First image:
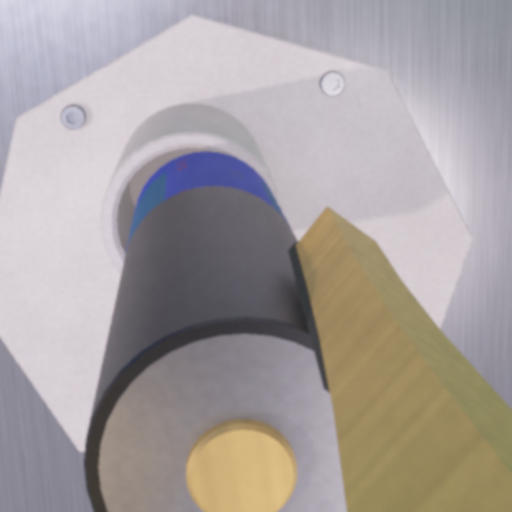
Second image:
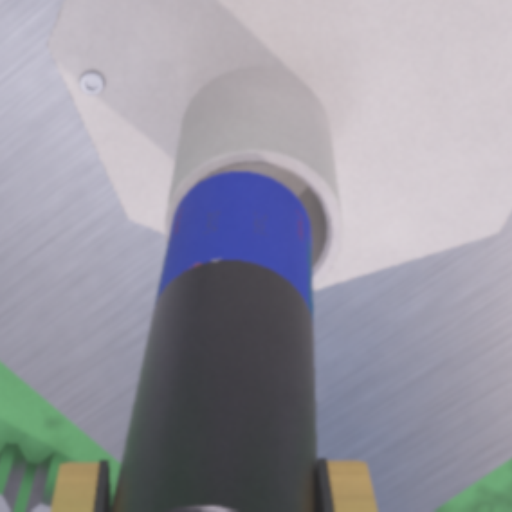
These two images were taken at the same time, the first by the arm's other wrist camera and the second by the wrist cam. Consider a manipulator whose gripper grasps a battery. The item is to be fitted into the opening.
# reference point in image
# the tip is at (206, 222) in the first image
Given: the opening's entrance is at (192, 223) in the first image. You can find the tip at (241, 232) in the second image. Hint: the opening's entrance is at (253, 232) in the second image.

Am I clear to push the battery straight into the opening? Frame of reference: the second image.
No. Move the battery 2 mm right and 1 mm to the far side. Then guide it straight in.
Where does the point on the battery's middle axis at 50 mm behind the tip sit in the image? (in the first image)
(224, 352)
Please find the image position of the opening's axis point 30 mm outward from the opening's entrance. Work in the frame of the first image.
(192, 289)
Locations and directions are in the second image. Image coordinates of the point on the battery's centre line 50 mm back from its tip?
(220, 455)
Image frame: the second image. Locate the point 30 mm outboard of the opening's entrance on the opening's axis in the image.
(251, 346)
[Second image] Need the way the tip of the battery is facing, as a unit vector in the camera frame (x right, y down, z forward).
[0.08, -0.36, 0.93]
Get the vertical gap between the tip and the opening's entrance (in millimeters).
2 mm
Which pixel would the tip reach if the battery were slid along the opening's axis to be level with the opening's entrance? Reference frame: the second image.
(241, 225)
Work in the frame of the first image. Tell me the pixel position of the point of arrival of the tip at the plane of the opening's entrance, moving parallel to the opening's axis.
(205, 218)
